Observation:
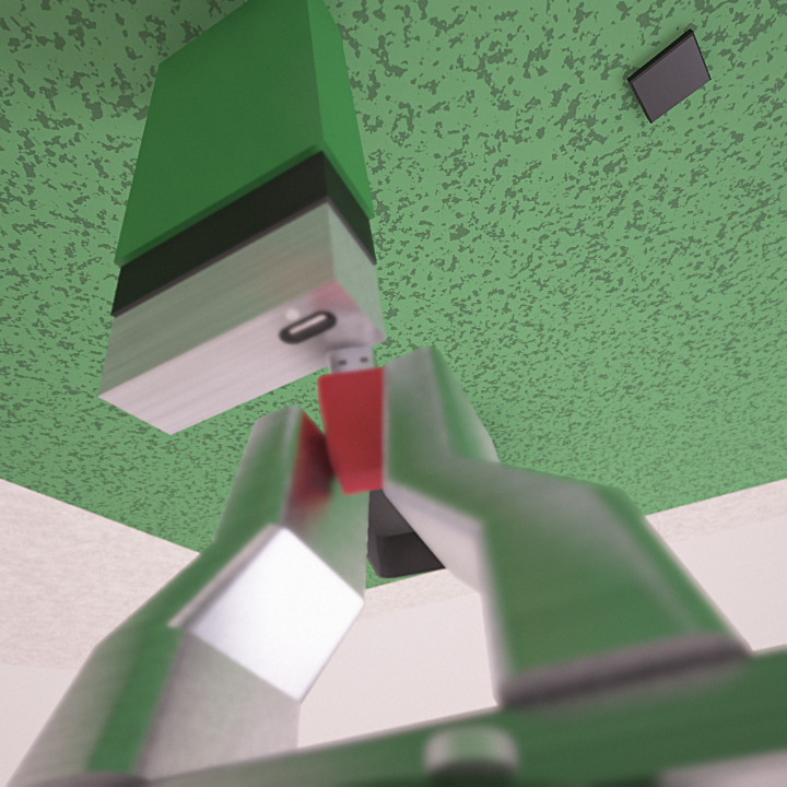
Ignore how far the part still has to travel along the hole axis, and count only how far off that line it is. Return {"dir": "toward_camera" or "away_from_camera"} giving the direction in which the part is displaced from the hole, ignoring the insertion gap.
{"dir": "away_from_camera"}
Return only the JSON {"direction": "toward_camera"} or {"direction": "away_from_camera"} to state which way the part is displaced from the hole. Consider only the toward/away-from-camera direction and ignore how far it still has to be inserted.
{"direction": "away_from_camera"}
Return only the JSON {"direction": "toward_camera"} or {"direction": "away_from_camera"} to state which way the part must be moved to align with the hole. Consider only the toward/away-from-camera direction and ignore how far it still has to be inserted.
{"direction": "toward_camera"}
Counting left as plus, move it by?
7 mm
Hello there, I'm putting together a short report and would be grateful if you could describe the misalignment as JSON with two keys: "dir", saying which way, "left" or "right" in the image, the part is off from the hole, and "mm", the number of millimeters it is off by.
{"dir": "right", "mm": 7}
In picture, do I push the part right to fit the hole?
No
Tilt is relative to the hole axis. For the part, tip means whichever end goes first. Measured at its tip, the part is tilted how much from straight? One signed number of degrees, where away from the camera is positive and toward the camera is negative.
+2.5°
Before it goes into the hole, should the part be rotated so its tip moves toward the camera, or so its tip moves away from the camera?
It should be rotated so its tip moves toward the camera.
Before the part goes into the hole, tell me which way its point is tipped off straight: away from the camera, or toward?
Away
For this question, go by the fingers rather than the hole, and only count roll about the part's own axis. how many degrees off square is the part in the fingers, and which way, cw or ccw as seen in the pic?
32.0° cw
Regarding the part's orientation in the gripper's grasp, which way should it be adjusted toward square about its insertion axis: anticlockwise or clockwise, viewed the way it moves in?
Anticlockwise
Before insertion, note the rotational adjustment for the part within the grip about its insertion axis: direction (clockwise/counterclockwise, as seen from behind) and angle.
Counterclockwise, 32.0°
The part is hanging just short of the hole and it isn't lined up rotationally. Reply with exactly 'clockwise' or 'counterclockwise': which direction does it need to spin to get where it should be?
counterclockwise
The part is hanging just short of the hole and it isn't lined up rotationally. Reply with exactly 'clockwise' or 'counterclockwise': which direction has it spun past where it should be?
clockwise
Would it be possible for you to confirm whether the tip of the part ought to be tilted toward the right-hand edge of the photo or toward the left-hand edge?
It ought to be tilted toward the right-hand edge.
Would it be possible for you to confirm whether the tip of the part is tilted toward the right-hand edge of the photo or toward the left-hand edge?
It is tilted toward the left-hand edge.
